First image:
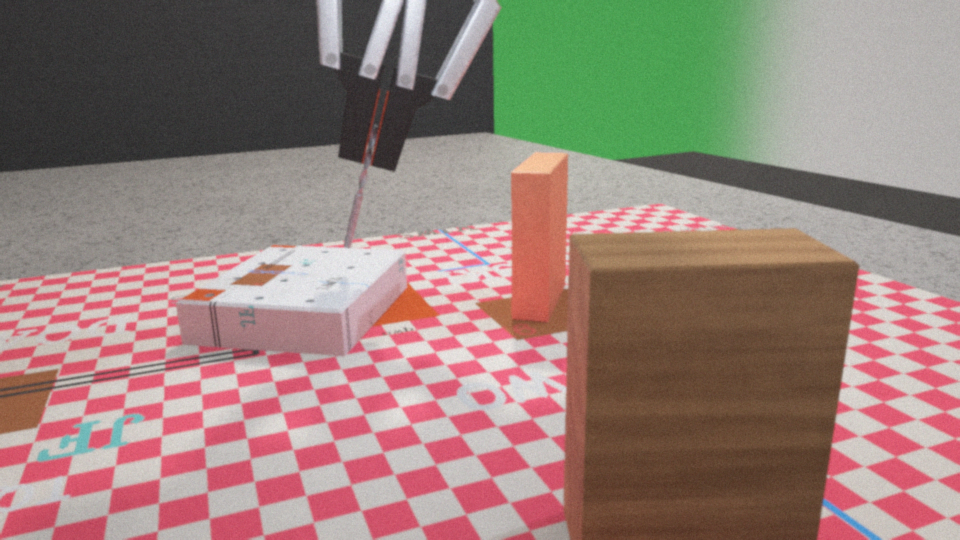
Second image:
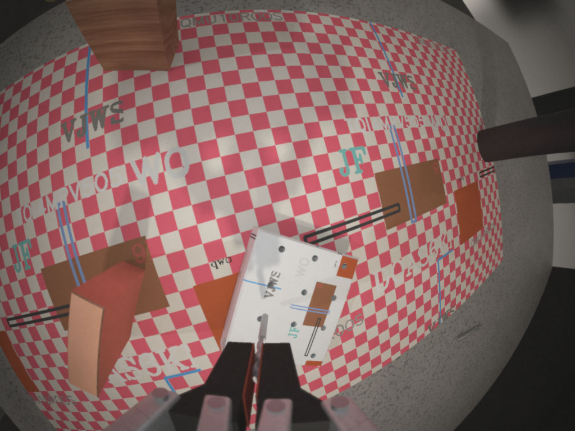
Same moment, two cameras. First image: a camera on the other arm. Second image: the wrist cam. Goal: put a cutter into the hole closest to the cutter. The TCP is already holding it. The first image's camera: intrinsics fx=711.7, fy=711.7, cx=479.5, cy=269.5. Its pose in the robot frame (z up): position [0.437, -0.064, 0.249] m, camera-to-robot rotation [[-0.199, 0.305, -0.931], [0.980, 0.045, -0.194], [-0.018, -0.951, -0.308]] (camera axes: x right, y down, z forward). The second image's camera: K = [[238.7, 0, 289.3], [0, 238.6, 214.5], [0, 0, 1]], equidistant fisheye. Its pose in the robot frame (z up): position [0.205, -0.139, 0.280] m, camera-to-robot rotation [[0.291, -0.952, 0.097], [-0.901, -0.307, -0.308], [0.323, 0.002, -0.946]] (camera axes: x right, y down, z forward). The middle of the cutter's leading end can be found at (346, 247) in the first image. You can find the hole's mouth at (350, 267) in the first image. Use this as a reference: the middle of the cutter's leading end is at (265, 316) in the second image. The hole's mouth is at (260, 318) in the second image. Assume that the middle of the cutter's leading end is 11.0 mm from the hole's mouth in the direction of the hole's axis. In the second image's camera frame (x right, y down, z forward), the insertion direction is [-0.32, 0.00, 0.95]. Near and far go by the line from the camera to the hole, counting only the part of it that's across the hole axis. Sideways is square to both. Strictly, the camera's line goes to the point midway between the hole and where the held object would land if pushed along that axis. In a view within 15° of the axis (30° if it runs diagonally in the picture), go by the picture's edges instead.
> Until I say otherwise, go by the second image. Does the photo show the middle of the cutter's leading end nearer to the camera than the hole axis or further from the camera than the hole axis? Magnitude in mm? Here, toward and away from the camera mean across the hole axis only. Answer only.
5.9 mm nearer
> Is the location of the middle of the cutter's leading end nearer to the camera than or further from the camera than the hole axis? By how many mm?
5.9 mm nearer
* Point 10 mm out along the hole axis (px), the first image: (348, 245)
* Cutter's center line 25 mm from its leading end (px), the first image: (360, 191)
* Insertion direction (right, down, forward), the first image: [0.02, 0.95, 0.31]
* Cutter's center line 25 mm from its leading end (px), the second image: (261, 339)
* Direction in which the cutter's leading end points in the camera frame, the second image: [-0.04, -0.01, 1.00]
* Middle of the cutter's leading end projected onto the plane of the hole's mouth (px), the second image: (260, 308)
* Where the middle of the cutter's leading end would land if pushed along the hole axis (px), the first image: (348, 272)
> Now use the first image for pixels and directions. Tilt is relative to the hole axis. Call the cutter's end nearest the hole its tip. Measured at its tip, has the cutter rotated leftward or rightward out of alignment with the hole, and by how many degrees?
Leftward, 17°
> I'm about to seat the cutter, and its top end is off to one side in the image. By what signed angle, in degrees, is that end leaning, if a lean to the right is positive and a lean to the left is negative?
17°
